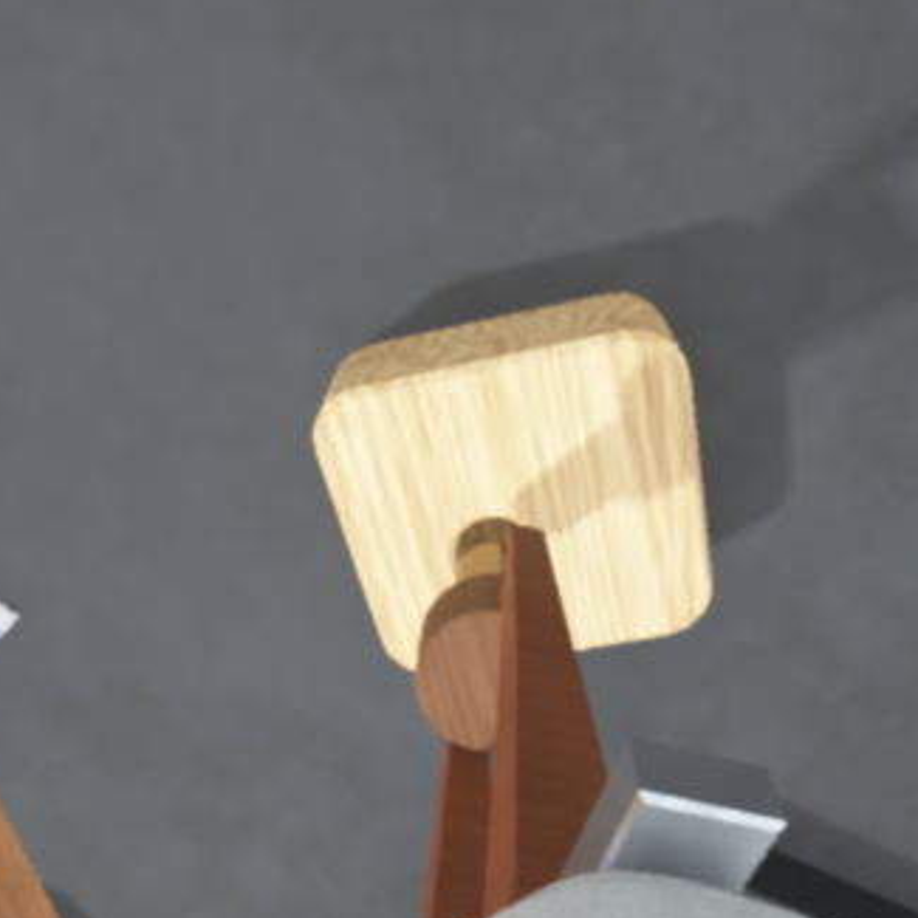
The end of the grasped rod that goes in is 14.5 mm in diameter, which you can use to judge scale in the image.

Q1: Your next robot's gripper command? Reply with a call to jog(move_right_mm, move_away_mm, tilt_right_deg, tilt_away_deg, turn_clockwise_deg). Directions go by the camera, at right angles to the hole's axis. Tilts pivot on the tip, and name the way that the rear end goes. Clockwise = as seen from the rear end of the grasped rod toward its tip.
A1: jog(1.0, 3.5, -1, 11, 0)
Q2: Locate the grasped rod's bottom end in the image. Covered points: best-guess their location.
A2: (490, 572)
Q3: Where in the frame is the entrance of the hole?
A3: (495, 556)
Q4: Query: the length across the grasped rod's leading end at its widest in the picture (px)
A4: 50
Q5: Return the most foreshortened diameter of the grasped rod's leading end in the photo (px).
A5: 46
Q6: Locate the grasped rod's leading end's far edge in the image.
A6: (490, 596)
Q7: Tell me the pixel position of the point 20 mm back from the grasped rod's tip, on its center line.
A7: (492, 612)
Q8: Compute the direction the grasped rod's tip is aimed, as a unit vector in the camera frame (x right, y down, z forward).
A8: [-0.02, -0.36, 0.93]
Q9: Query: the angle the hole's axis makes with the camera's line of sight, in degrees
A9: 31
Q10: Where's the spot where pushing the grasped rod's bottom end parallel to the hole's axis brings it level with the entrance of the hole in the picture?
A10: (490, 542)
